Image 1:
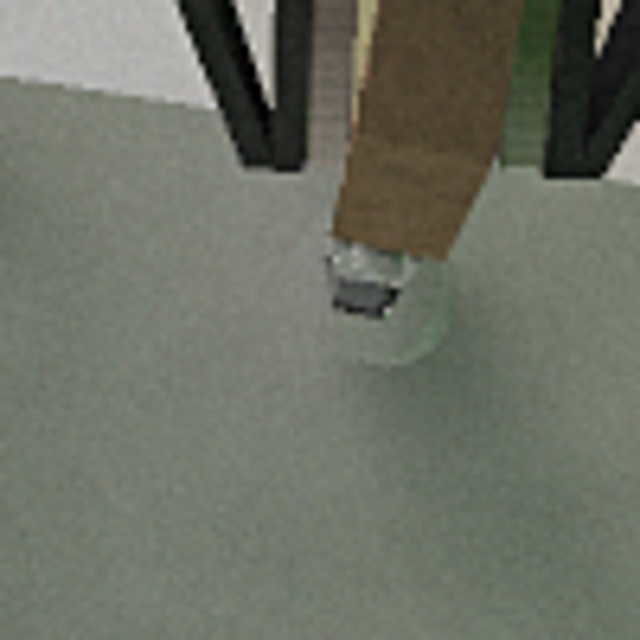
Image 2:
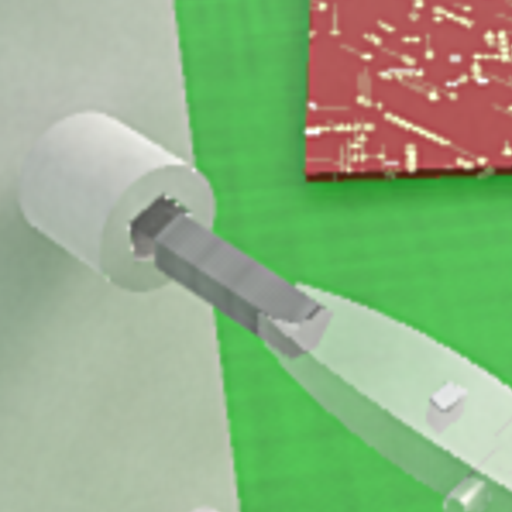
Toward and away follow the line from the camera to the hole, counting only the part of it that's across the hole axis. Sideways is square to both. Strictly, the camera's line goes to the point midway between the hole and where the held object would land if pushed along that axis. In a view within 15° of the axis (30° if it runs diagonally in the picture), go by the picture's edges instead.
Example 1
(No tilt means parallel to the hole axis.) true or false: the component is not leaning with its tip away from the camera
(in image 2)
true
